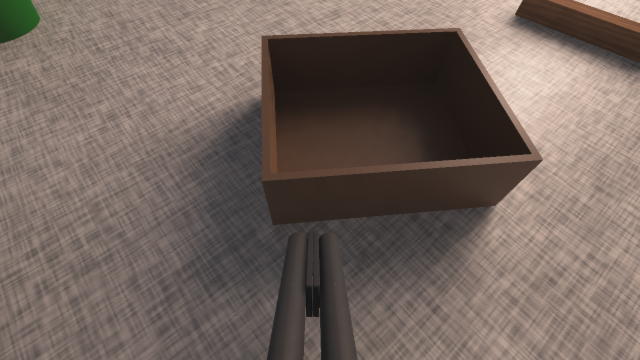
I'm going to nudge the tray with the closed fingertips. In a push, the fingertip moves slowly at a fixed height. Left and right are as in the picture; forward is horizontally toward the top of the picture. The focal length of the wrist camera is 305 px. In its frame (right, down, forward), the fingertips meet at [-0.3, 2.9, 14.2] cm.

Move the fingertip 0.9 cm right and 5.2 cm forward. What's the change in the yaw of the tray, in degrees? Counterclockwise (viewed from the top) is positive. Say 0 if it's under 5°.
-8

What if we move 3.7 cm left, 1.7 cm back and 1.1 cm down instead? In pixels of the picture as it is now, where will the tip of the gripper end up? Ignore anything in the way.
[231, 286]

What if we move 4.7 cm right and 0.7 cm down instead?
[409, 249]

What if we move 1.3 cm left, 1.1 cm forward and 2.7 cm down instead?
[290, 242]

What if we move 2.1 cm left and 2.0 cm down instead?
[273, 257]
